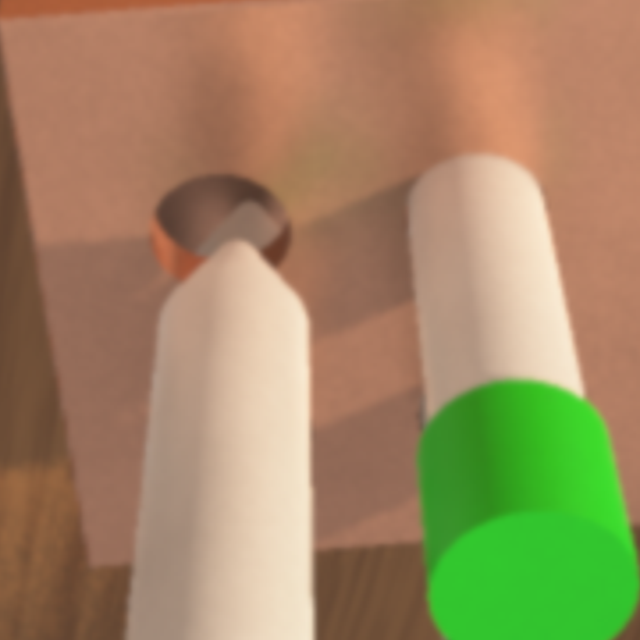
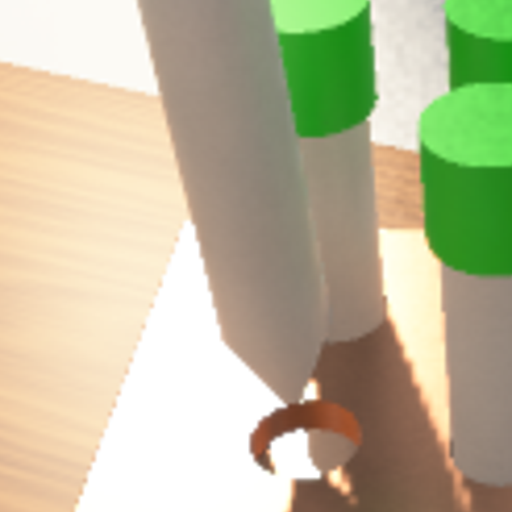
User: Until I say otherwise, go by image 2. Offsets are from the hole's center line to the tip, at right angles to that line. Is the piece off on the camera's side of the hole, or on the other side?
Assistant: the other side

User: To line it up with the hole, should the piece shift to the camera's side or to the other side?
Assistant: the camera's side

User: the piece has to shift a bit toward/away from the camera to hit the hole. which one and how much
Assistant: toward, 1.8 mm

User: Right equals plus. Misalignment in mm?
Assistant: -0.7 mm

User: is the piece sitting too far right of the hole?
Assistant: no

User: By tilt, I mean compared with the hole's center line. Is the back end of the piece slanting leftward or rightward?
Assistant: It slants leftward.
